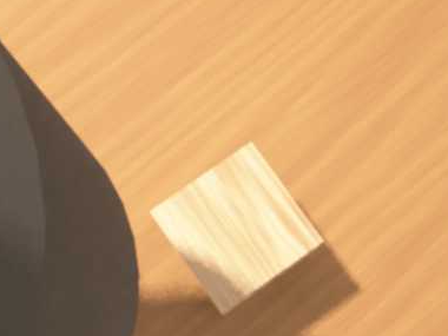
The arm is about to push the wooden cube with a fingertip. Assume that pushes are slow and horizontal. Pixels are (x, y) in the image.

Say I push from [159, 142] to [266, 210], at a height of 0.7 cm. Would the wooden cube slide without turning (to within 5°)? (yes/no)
no
